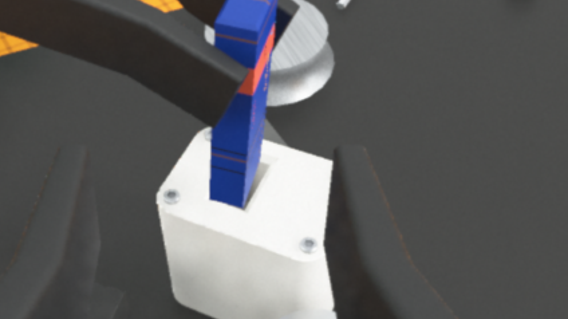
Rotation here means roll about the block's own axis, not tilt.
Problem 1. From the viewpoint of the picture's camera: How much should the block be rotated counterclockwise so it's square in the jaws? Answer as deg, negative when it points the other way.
-13
